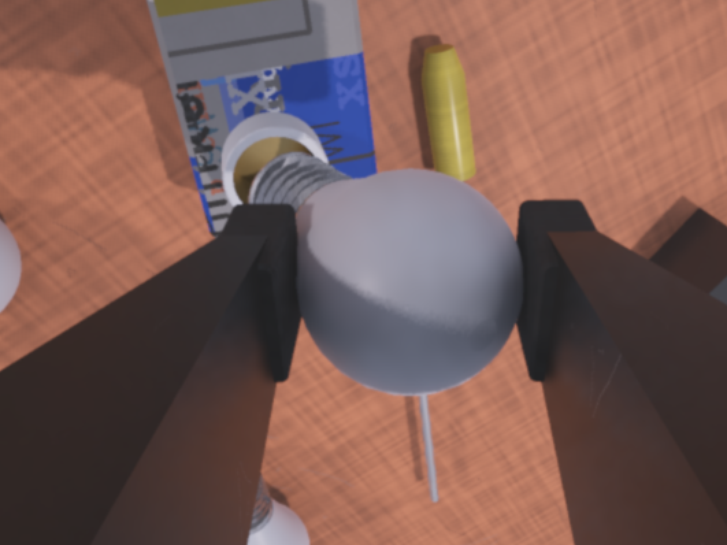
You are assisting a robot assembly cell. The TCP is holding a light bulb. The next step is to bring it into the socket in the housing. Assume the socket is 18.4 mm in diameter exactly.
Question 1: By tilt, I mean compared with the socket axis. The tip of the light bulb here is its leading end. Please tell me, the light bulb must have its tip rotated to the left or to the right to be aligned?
To the right.

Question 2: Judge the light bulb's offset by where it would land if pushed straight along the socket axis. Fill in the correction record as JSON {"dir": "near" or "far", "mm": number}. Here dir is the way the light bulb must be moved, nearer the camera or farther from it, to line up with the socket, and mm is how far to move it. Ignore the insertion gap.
{"dir": "far", "mm": 5.4}

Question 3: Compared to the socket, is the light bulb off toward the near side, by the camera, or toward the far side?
Toward the near side, 5.4 mm.

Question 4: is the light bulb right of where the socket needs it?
yes

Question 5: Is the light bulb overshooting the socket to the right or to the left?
right

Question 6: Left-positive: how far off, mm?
-1.4 mm
